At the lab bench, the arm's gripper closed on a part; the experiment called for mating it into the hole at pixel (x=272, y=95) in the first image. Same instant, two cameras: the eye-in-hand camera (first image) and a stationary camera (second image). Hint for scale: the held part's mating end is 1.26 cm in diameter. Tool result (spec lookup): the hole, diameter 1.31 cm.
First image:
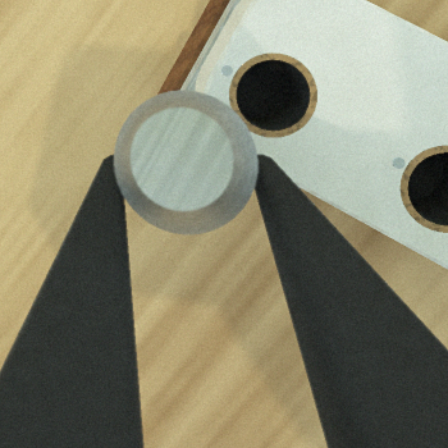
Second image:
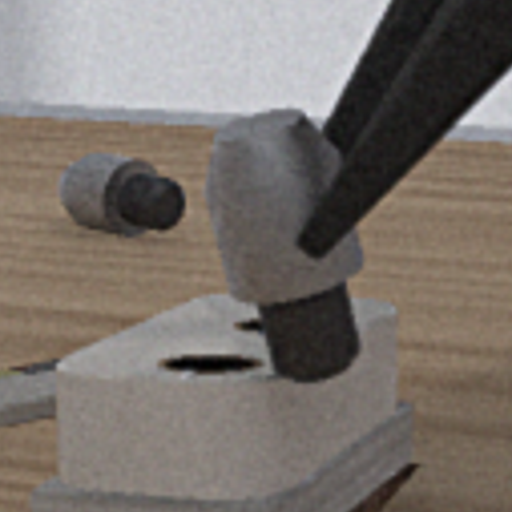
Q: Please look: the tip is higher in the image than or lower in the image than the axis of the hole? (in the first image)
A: Lower
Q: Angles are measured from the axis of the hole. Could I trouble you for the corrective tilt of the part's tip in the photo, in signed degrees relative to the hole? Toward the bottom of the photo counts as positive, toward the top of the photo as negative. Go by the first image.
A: -15°
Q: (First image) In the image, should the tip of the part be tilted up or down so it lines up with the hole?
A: up
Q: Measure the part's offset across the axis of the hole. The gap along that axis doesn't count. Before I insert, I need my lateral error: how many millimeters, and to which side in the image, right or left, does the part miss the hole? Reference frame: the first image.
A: 15 mm, left
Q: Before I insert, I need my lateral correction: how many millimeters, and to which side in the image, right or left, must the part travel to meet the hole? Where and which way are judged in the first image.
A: 15 mm, right
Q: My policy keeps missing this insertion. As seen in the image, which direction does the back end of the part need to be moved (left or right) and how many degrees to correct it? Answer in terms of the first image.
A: Right, 7 degrees
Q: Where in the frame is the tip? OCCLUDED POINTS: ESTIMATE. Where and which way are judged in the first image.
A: (191, 165)
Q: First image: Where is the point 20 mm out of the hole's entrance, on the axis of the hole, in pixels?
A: (305, 112)
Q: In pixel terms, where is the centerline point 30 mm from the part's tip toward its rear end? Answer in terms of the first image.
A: (183, 159)
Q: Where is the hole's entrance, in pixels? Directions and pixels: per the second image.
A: (210, 364)
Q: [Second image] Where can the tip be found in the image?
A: (320, 370)
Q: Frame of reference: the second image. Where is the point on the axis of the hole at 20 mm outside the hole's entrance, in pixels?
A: (210, 225)
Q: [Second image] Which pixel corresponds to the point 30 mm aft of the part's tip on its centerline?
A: (269, 165)
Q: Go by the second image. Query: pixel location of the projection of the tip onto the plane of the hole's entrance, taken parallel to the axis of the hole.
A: (319, 380)
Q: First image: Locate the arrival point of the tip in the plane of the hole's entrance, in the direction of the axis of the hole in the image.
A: (190, 163)
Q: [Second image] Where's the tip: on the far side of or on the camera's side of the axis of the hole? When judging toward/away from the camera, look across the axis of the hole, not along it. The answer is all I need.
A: Camera's side
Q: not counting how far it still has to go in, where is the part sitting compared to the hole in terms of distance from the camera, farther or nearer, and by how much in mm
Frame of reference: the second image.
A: nearer, 12 mm
